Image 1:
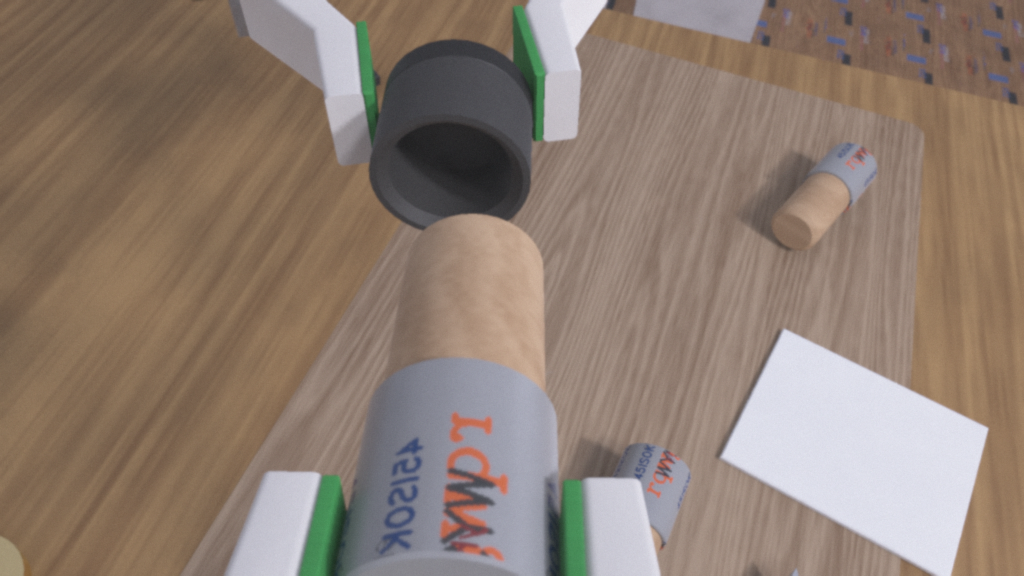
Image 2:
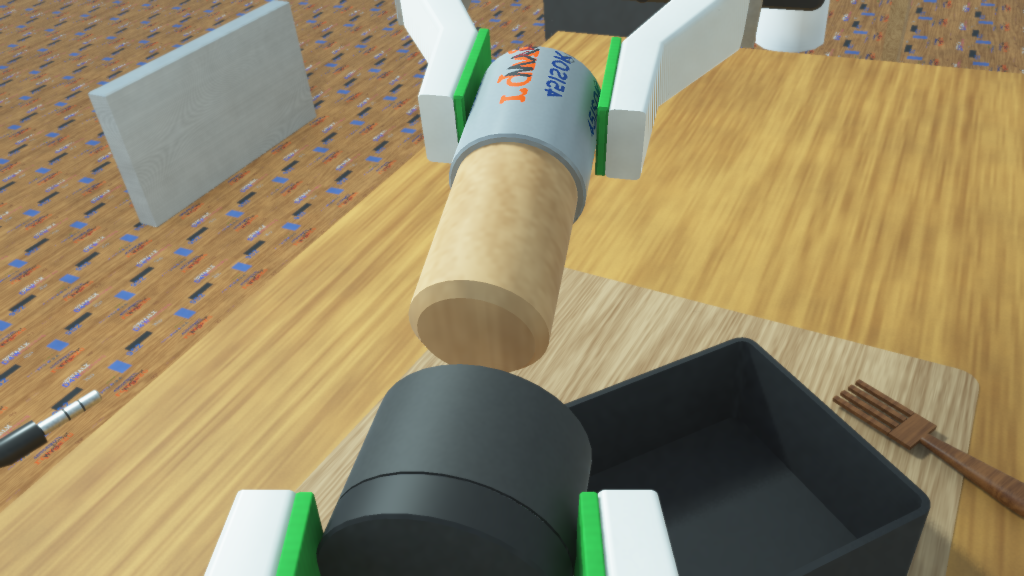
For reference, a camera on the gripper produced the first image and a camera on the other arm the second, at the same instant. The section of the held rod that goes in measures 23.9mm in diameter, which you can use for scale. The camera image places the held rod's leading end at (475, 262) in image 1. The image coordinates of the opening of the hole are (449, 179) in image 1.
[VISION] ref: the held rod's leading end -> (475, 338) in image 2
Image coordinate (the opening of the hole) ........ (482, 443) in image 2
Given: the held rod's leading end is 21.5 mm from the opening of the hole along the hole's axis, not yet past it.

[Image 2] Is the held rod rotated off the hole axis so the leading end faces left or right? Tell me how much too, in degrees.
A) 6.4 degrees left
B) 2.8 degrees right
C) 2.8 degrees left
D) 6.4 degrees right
B
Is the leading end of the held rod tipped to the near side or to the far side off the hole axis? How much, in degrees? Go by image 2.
8.7 degrees to the far side
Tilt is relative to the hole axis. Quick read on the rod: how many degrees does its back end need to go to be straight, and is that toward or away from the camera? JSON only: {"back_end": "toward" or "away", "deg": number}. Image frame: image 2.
{"back_end": "away", "deg": 8.7}
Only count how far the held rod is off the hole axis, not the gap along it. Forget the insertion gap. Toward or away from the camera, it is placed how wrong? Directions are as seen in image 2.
Too far away from the camera
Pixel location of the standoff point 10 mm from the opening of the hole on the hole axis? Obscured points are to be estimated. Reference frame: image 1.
(445, 216)
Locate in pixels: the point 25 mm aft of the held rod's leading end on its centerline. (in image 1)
(467, 364)
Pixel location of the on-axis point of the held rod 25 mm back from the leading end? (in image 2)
(504, 232)
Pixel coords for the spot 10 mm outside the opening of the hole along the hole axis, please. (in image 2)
(497, 393)
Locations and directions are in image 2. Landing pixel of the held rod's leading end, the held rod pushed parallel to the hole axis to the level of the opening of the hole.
(441, 437)
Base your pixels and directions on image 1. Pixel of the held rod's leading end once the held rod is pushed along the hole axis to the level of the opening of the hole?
(482, 180)
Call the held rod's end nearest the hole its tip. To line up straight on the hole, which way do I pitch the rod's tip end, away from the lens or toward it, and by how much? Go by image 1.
Toward the lens, 9.2°
